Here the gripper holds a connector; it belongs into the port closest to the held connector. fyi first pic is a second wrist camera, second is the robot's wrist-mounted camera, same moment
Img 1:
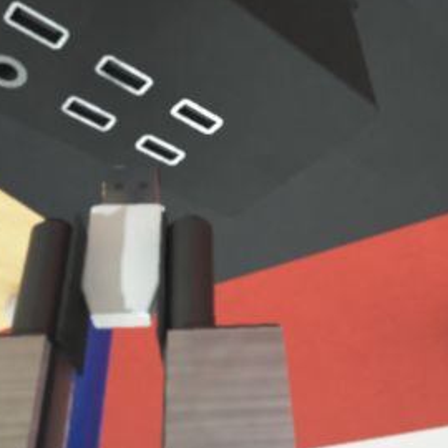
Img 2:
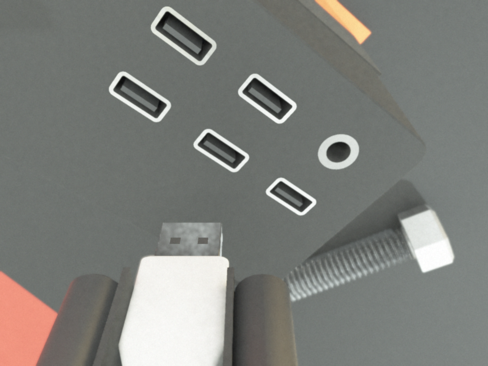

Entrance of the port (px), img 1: [124, 75]
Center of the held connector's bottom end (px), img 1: [133, 172]
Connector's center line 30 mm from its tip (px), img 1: [123, 291]
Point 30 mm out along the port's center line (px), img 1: [110, 160]
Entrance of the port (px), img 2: [221, 151]
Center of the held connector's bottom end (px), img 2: [192, 230]
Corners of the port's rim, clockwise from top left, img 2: [208, 131], [246, 157], [234, 169], [196, 145]
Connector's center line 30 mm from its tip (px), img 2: [173, 359]
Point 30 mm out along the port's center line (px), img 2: [219, 224]
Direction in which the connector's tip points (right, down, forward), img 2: [0.00, -0.55, 0.83]
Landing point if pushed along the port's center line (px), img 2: [200, 148]
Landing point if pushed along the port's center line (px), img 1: [144, 78]
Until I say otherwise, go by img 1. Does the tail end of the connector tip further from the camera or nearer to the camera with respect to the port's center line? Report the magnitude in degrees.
Further, 1°
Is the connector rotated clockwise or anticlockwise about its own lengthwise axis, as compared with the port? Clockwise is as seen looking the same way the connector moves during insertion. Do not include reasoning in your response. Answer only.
Anticlockwise
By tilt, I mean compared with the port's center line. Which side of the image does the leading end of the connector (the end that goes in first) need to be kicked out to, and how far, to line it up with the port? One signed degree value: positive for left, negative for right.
-2°
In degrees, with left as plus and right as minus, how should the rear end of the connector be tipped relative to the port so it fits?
+2°
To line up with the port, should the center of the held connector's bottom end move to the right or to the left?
Left
